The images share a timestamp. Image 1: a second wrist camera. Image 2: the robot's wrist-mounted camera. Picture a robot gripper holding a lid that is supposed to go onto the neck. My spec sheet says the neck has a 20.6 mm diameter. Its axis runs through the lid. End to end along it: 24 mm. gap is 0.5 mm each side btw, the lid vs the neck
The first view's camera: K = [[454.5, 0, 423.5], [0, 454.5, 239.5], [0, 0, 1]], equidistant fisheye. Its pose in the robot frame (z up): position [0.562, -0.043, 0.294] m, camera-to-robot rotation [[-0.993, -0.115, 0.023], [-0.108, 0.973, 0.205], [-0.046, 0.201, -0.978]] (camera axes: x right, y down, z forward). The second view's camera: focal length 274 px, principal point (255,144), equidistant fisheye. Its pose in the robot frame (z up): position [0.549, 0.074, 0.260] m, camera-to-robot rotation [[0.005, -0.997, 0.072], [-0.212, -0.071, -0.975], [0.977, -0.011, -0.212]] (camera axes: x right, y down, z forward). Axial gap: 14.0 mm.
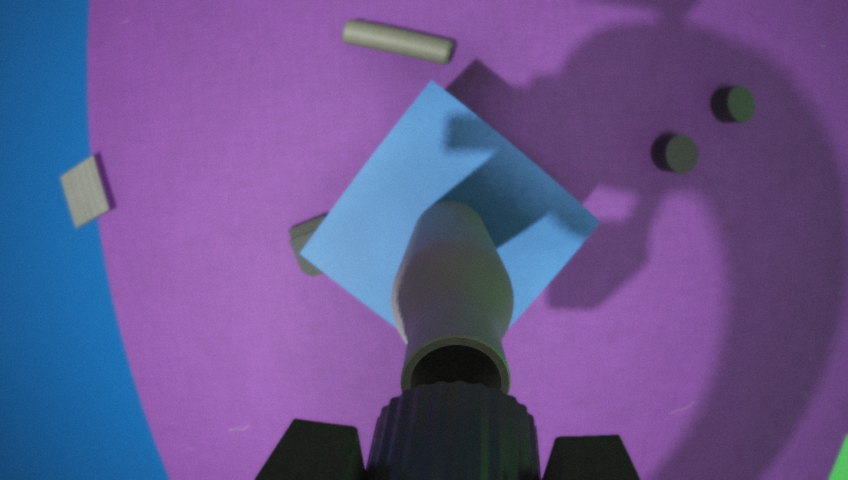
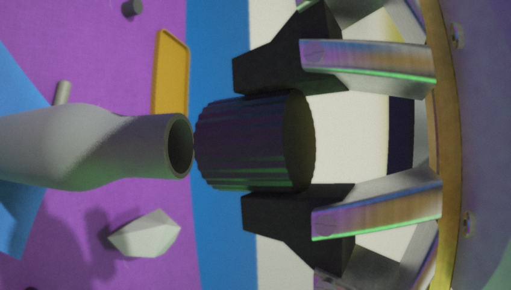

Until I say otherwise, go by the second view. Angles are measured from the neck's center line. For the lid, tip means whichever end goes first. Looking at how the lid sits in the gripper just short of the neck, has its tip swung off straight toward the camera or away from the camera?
Its tip has swung 16° away from the camera.
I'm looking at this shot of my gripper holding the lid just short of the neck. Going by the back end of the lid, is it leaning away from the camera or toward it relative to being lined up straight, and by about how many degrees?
Toward the camera, 16°
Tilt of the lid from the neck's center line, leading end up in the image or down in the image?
down
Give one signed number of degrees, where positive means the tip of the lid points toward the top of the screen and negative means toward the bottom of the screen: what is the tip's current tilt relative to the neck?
-3
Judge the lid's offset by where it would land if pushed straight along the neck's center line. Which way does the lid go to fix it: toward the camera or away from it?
Away from the camera, 1 mm.
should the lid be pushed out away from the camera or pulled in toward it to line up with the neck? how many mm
pushed out away from the camera, 1 mm
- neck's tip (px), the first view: (455,385)
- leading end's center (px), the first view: (455,435)
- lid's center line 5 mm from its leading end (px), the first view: (454,460)
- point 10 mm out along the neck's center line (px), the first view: (456,415)
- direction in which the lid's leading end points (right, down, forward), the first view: [0.10, -0.46, 0.88]
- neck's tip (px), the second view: (181,146)
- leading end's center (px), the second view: (222,145)
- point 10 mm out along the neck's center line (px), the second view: (211,145)
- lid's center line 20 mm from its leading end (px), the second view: (288,141)
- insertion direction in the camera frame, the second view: [-0.98, 0.01, 0.21]
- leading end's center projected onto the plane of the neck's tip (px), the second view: (179,145)
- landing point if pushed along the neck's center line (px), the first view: (454,392)
